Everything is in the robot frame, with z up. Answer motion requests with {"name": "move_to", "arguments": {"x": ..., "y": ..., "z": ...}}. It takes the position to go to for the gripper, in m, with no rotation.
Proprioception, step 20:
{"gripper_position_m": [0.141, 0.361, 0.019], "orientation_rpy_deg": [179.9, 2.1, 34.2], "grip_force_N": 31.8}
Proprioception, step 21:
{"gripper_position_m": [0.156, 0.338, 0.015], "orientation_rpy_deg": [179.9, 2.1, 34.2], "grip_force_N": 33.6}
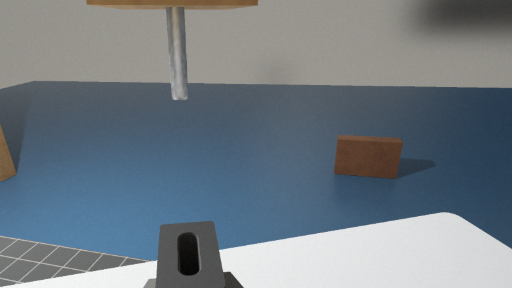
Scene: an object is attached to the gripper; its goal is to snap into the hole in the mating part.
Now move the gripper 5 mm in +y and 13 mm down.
{"name": "move_to", "arguments": {"x": 0.156, "y": 0.343, "z": 0.002}}
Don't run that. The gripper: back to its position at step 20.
{"name": "move_to", "arguments": {"x": 0.141, "y": 0.361, "z": 0.019}}
